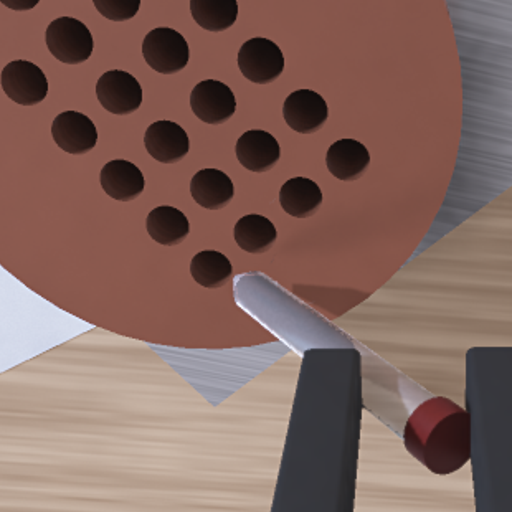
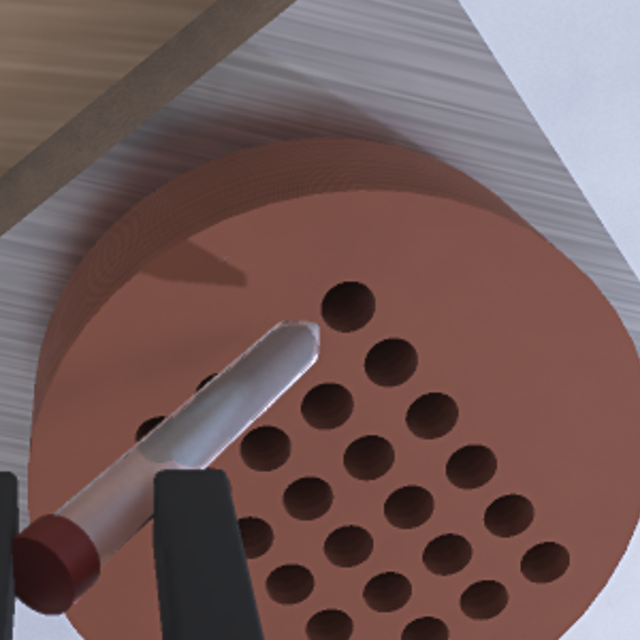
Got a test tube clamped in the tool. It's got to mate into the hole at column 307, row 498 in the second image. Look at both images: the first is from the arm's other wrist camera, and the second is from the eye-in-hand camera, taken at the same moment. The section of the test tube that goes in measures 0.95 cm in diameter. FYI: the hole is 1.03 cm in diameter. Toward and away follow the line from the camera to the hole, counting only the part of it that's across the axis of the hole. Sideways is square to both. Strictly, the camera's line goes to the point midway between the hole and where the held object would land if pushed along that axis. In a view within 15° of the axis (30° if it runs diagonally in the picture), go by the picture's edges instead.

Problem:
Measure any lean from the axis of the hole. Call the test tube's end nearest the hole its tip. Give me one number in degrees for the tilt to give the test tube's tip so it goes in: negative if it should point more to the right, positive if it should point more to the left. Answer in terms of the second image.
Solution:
+32°
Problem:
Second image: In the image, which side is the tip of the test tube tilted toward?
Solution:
Right
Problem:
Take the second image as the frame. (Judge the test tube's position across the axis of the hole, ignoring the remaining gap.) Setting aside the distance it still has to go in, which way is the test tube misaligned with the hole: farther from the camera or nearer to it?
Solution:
Nearer
